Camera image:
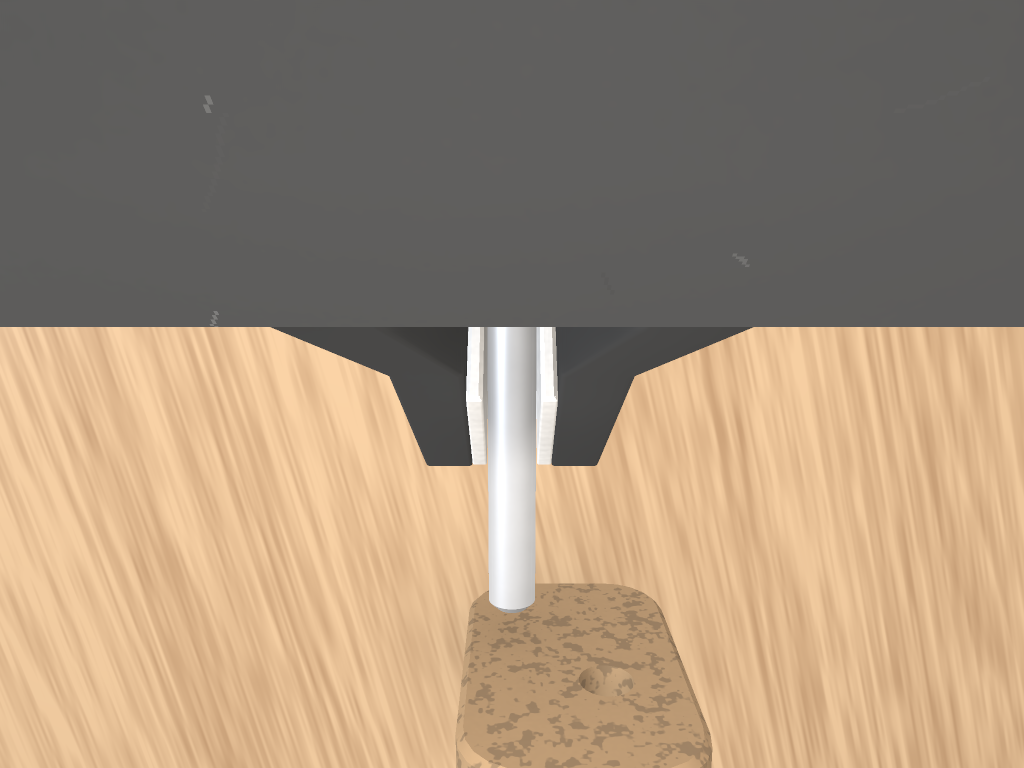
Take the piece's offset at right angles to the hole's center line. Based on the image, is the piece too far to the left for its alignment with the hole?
Yes
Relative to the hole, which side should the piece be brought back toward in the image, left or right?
Right
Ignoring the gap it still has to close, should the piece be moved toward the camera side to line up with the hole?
Yes
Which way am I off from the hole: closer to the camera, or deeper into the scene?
Deeper into the scene.
